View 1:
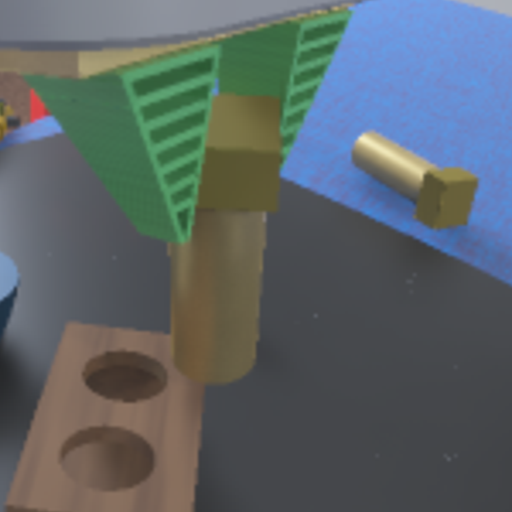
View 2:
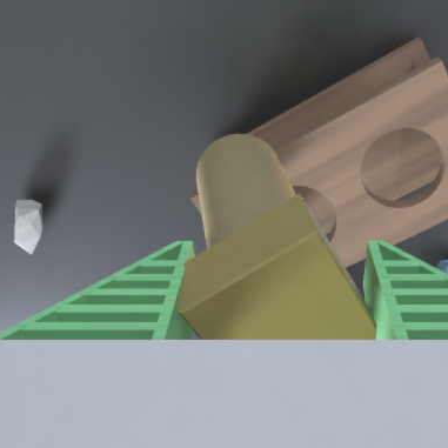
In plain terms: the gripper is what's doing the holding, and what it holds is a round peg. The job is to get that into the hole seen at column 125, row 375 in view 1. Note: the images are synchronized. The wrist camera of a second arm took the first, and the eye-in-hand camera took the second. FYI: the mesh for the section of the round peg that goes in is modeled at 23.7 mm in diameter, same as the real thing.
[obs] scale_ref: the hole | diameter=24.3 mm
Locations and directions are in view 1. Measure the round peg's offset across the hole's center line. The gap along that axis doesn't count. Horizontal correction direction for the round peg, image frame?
left
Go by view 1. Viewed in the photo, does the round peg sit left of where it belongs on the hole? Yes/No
No
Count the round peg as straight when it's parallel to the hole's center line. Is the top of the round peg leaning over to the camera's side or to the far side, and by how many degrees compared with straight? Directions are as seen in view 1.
To the camera's side, 9 degrees.
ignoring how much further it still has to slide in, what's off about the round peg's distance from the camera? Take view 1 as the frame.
it's too far
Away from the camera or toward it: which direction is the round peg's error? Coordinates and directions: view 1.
Away from the camera.
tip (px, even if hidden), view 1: (213, 358)
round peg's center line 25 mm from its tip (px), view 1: (215, 289)
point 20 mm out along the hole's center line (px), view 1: (130, 315)
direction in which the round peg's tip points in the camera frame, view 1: [0.04, 0.71, 0.70]
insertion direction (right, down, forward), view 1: [-0.07, 0.80, 0.60]
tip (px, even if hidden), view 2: (238, 173)
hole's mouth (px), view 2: (296, 223)
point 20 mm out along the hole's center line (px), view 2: (297, 255)
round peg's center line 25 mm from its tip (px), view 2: (250, 211)
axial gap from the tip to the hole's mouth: 5.9 mm
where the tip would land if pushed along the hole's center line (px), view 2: (239, 165)
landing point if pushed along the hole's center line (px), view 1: (210, 374)
